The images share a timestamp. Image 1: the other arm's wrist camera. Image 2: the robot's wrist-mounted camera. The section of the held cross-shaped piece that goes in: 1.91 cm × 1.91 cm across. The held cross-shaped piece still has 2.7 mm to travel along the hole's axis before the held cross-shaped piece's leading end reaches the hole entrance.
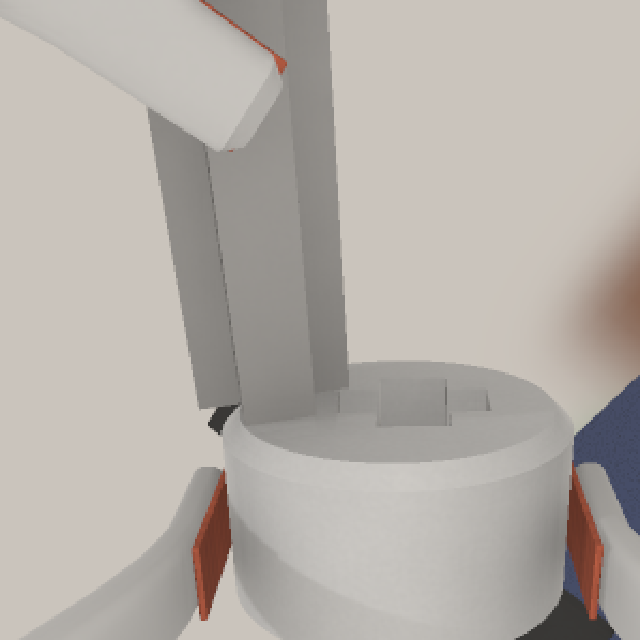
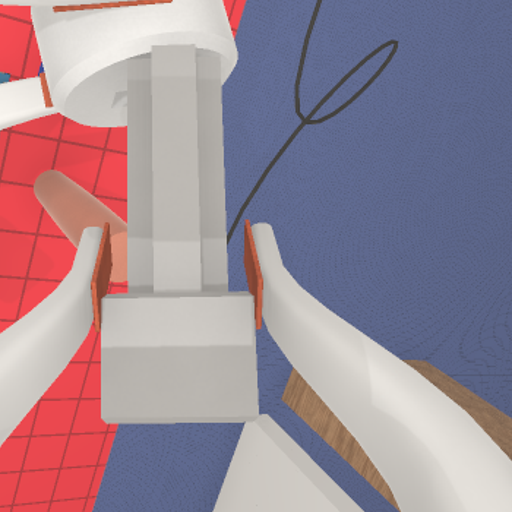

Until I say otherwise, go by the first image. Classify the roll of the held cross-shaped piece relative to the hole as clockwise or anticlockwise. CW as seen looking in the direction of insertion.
anticlockwise
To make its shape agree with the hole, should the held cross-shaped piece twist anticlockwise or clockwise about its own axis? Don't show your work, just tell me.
clockwise
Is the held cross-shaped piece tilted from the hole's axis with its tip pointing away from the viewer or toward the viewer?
away
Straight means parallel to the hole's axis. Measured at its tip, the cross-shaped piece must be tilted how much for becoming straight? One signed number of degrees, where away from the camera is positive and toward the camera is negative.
-14°
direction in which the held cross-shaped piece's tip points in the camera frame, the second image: [-0.01, -0.98, 0.22]
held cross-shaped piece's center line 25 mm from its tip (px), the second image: (176, 180)
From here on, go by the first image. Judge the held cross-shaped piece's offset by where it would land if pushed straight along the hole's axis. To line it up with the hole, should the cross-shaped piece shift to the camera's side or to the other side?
the camera's side
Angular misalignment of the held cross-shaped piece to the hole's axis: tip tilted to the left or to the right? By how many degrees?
right, 1°
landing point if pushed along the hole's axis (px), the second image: (171, 56)
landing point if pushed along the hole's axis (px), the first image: (271, 400)
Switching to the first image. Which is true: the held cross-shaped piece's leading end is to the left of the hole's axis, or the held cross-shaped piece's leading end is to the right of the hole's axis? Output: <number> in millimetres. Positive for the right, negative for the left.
-18
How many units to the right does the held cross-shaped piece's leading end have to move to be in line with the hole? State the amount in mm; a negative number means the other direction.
18
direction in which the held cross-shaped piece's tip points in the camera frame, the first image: [0.03, 0.78, 0.63]
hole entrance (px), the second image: (152, 94)
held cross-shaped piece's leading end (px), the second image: (174, 68)
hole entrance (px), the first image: (413, 400)
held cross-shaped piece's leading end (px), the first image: (270, 381)
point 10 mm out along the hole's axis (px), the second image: (163, 133)
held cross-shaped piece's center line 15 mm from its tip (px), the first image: (257, 272)
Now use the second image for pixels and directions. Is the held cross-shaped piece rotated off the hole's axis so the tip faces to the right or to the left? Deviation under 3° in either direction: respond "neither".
right
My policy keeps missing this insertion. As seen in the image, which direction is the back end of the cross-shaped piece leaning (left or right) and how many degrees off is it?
Left, 13 degrees
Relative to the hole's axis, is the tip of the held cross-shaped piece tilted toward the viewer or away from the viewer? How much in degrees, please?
away, 5°
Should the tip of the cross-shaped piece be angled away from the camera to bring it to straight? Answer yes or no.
no
